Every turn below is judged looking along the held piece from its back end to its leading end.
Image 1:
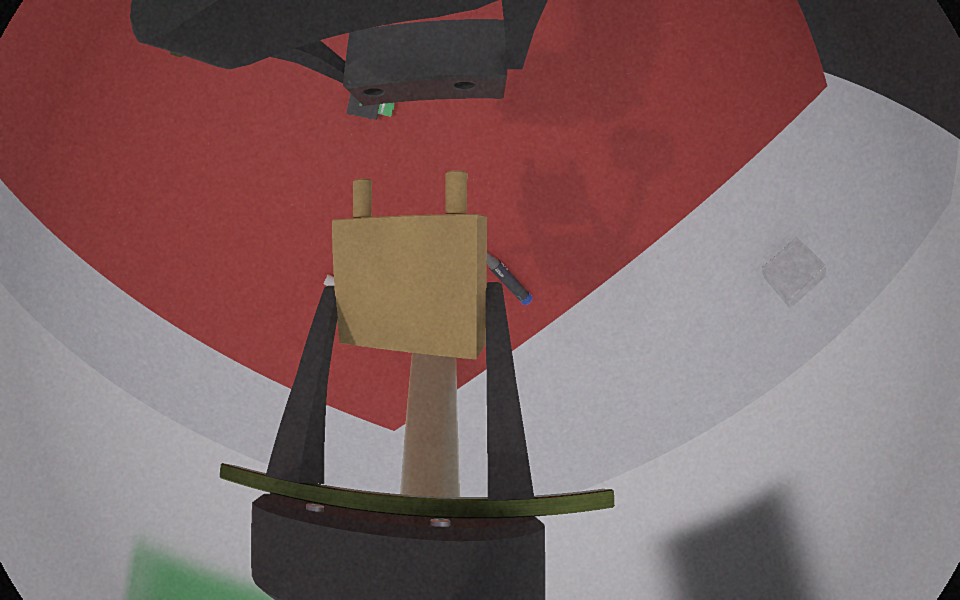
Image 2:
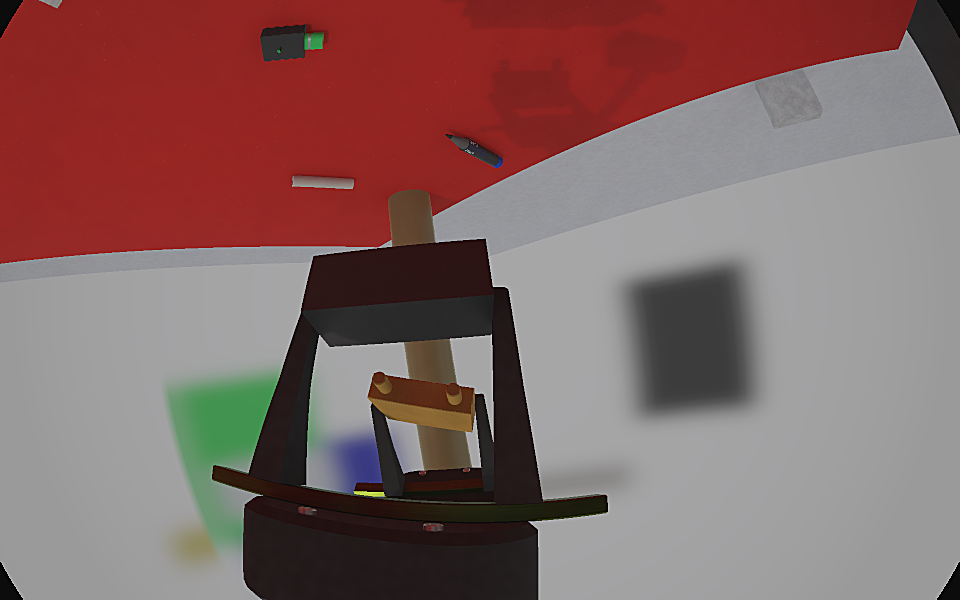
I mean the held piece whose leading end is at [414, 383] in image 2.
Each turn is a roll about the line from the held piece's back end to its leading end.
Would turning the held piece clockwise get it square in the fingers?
yes

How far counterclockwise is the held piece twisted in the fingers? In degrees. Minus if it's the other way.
13
